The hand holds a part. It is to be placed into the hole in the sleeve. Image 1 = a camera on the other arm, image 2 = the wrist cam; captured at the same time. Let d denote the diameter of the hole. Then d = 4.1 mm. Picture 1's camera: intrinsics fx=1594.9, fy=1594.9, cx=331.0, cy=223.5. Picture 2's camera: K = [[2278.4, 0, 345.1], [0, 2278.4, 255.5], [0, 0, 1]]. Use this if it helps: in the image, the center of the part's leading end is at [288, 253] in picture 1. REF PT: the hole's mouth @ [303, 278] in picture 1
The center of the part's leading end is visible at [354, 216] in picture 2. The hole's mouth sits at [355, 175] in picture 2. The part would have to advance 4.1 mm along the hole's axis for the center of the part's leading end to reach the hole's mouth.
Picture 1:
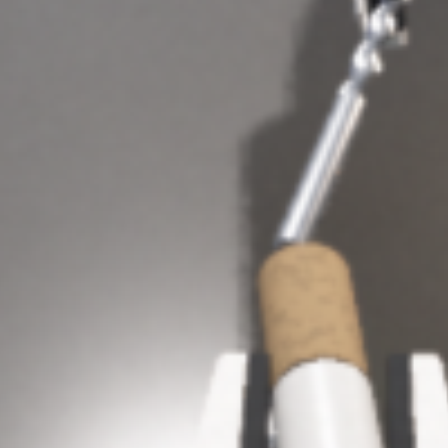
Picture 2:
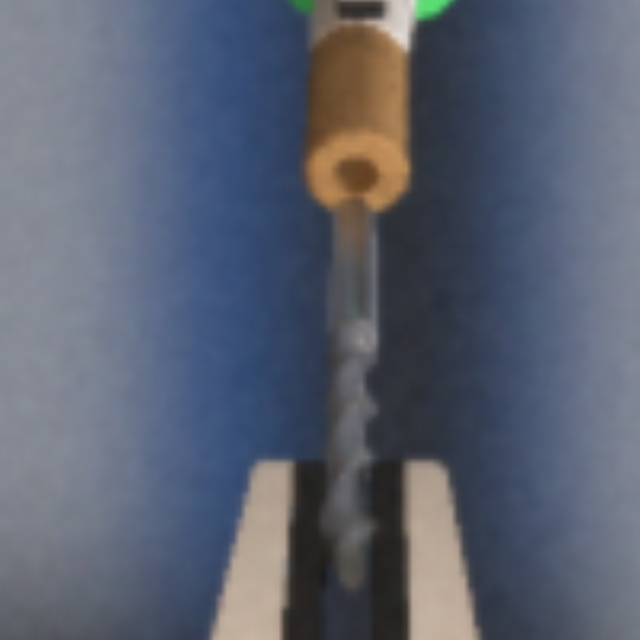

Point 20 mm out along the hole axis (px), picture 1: [286, 164]
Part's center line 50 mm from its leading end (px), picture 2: [351, 465]
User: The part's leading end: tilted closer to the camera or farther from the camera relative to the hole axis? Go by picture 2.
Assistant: Farther
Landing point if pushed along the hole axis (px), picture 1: [291, 279]
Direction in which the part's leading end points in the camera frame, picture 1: [-0.23, 0.58, -0.78]
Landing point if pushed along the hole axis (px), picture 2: [355, 186]
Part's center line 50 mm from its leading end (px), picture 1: [388, 14]
